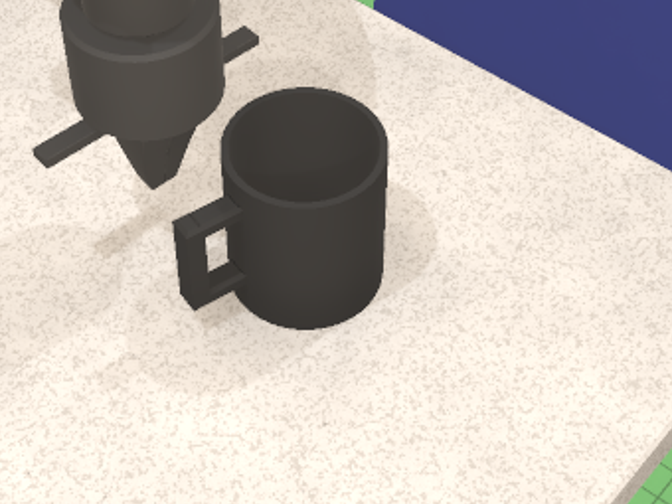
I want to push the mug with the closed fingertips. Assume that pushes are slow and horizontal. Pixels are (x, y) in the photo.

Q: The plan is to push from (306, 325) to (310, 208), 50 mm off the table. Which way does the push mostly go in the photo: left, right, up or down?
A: up

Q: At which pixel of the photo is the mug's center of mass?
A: (293, 223)

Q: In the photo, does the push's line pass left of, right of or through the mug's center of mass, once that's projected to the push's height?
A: Right of it

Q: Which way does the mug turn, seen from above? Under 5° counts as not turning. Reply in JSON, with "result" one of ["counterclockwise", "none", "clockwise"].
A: {"result": "counterclockwise"}
